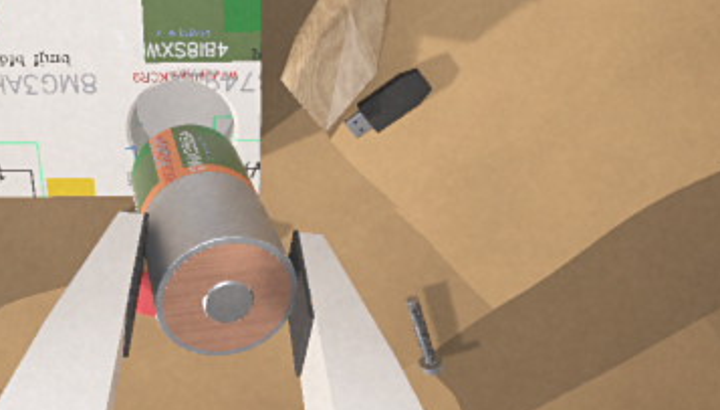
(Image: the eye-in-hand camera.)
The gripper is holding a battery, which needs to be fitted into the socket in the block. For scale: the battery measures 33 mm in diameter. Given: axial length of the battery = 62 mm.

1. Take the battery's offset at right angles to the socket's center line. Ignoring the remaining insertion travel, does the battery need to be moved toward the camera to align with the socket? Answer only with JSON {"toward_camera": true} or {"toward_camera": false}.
{"toward_camera": true}
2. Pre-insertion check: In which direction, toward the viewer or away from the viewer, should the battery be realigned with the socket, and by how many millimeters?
Toward the viewer, 4 mm
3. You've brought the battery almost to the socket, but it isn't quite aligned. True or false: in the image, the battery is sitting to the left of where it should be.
False
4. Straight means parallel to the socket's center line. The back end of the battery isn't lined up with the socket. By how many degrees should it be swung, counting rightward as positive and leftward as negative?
-11°
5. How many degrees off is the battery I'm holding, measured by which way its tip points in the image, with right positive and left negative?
-11°
